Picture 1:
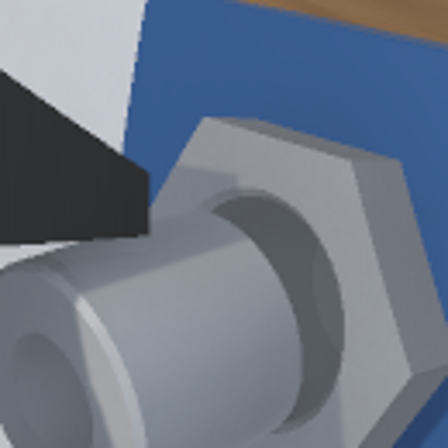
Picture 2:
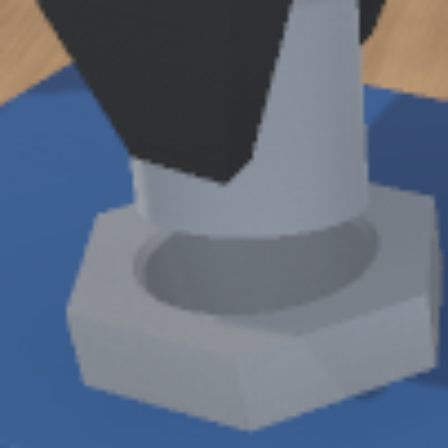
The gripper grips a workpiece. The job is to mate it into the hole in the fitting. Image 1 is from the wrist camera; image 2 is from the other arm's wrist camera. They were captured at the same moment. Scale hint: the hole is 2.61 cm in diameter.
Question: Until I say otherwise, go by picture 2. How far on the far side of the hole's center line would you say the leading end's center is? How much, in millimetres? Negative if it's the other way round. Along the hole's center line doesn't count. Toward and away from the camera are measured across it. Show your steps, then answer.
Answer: Picture 2: leading end at (254,201), hole at (256,252)
Picture 1: leading end at (213,326), hole at (250,311)
Let g be the gap along the axis, d the offset away from picture 2's camera, and s the offset to the right in picture 2
s ≈ 0.8 mm
In picture 2 it looks 5.5 mm out along the axis: 0.89 g + 0.45 d = 5.5
In picture 1 it looks 0.8 mm across the axis (down is positive): 0.96 d + 0.29 s = 0.8
Solving: g = 5.9 mm, d = 0.6 mm
=> 0.6
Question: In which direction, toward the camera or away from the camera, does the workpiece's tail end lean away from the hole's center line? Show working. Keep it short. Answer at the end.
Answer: Leading end at (254,201)
10 mm back along its center line: (245,110)
If it were straight, that would be at (238,115)
The difference has a component of 5.9 px away from the camera
At about 3.88 px/mm, that's 5.9 / 3.88 = 1.5 mm
Its tail end leans asin(1.5 / 10) = 9° that way, so its leading end points toward the camera
=> away
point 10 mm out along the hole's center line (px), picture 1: (189,322)
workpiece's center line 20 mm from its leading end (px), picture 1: (79,385)
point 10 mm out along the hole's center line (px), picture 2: (241,170)
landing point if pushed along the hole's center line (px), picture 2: (262,249)
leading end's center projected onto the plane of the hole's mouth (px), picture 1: (248,319)
